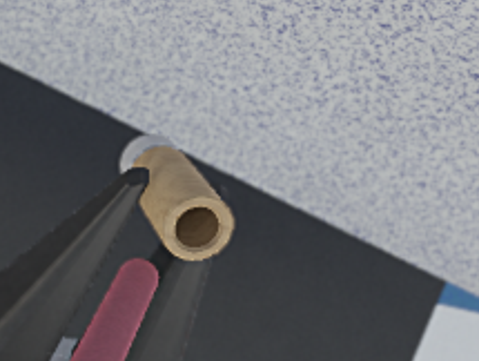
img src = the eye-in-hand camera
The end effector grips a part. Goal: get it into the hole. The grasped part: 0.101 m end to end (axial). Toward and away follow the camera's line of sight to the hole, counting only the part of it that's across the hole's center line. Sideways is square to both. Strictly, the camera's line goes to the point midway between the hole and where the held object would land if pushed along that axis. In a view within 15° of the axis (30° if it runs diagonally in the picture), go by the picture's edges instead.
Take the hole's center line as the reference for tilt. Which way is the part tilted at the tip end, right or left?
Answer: Right
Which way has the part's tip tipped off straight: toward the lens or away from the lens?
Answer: Away from the lens, by 14°.
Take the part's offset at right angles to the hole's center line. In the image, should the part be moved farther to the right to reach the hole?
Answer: Yes
